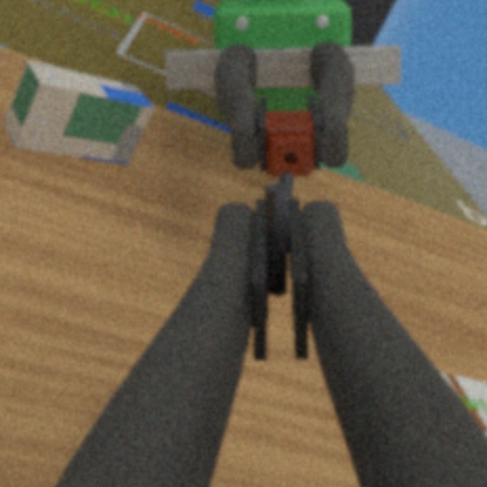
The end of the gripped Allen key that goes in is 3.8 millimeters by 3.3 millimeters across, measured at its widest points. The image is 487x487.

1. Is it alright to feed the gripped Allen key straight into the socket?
Not yet. Tilt the gripped Allen key's tail end 3° right, pivoting on its tip. Shift the gripped Allen key 1.4 mm right and 1.9 mm farther from the camera. Then push it straight in.
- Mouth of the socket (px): (290, 158)
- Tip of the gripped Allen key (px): (286, 178)
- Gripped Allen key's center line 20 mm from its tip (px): (283, 213)
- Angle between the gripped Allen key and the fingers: 3°
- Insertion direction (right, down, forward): [-0.01, -0.26, 0.96]
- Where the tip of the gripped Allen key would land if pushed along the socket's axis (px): (284, 152)
